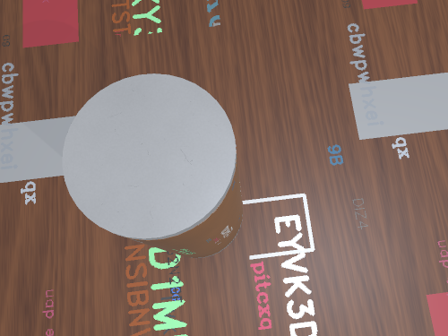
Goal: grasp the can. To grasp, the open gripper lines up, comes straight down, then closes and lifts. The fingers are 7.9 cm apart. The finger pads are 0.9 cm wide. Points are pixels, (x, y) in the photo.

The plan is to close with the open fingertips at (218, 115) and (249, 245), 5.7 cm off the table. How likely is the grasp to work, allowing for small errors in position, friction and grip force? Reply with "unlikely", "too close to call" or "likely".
too close to call
